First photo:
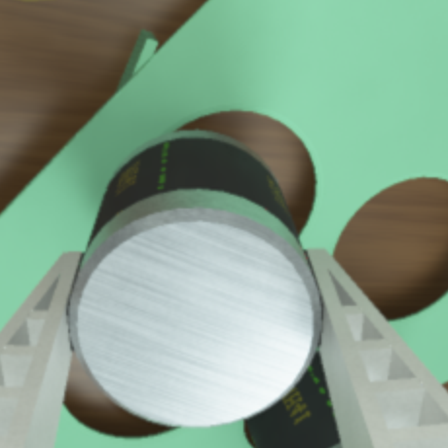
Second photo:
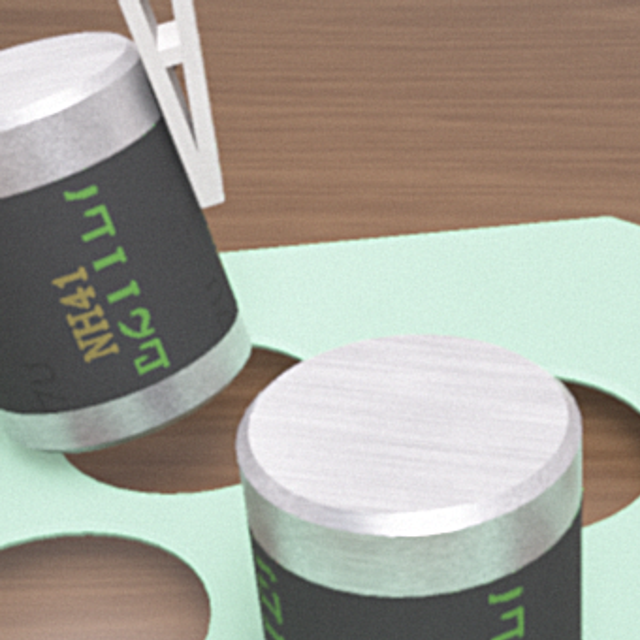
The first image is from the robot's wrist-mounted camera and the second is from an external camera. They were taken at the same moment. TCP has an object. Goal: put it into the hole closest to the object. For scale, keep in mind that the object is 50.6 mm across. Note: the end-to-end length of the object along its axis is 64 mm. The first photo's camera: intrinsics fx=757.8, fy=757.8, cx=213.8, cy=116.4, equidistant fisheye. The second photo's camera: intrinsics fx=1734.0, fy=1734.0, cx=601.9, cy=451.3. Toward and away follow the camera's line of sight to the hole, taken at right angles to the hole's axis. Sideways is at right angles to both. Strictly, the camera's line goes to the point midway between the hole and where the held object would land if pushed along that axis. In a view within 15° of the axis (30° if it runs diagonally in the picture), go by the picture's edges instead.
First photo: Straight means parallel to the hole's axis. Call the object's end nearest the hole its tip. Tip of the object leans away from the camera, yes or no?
Yes
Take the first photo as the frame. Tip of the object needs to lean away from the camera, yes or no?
No
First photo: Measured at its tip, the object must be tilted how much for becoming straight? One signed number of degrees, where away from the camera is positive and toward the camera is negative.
-12°
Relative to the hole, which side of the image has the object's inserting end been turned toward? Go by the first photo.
Right
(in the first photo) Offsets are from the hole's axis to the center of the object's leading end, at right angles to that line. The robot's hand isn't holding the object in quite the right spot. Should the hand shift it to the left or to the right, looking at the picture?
It should shift it to the right.
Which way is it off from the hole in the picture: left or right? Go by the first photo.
Left
